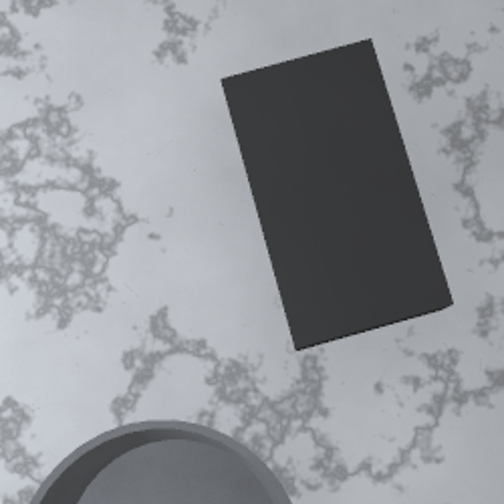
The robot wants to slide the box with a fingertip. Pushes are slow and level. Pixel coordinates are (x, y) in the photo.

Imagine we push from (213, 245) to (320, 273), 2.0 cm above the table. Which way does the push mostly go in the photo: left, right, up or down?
right

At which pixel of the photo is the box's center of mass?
(333, 196)

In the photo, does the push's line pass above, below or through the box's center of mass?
Below it

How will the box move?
It slides, and turns counterclockwise by about 20° (seen from above).
